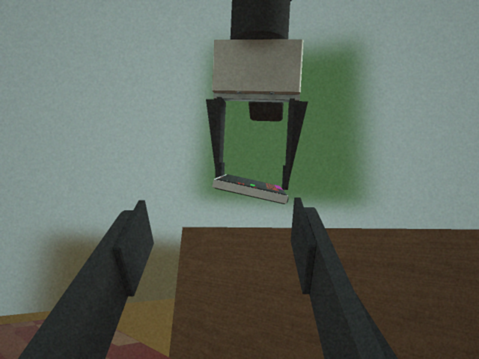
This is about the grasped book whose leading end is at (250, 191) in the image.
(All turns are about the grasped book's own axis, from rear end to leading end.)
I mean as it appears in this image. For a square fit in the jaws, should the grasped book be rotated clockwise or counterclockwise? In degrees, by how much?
Counterclockwise, 10°

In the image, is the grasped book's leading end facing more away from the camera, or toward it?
Toward

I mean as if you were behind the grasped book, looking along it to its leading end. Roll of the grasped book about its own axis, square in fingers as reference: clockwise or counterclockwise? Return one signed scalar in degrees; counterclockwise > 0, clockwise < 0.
10
